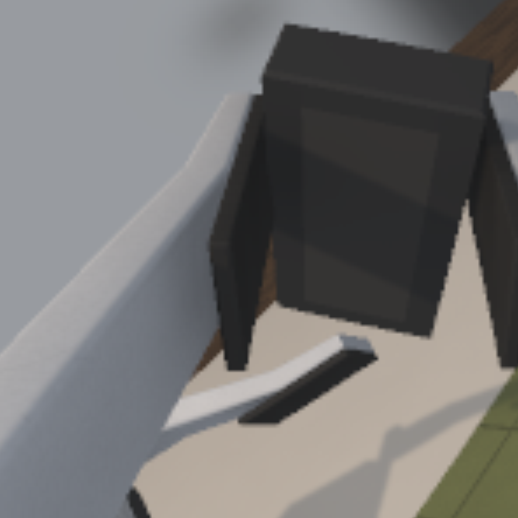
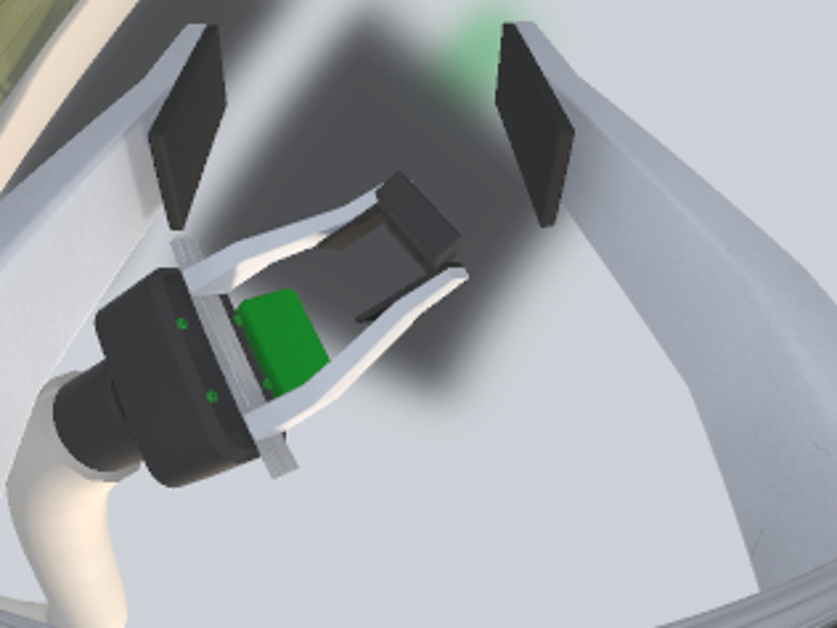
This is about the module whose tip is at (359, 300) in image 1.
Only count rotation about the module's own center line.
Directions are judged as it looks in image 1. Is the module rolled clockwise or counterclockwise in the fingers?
Clockwise
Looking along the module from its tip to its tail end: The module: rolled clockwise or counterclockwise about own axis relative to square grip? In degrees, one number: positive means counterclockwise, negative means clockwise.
12
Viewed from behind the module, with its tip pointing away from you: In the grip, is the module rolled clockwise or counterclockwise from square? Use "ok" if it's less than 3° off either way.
Clockwise
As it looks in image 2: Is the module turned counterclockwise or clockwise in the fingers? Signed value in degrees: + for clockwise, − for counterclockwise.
-12
